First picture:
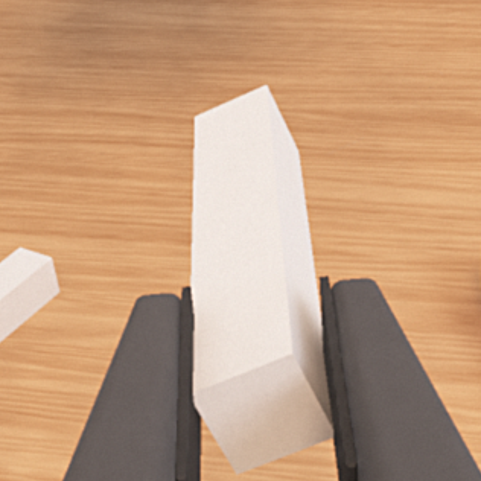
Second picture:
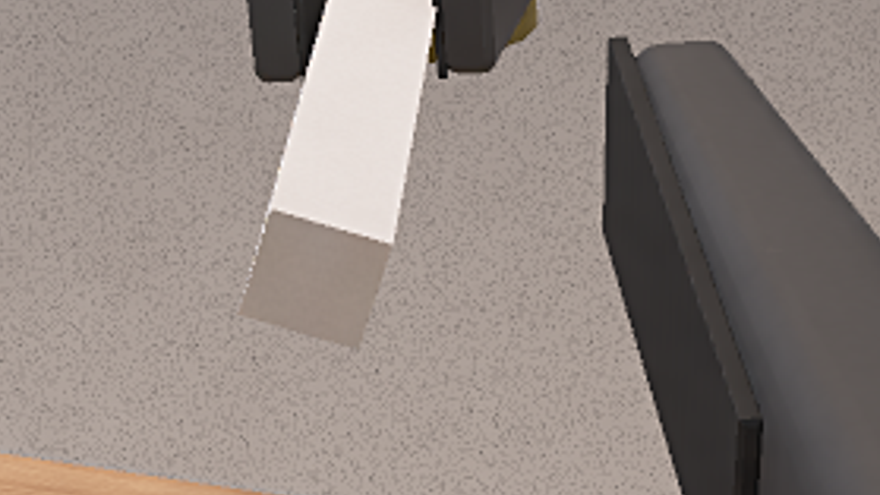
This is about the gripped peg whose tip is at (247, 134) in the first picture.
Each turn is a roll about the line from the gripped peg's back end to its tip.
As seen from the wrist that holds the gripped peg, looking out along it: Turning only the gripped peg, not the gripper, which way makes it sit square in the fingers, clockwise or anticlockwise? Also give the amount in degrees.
20.6 degrees clockwise

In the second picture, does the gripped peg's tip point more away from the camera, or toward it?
toward

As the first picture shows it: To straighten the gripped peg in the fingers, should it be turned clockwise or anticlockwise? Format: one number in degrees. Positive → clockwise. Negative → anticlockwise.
20.6
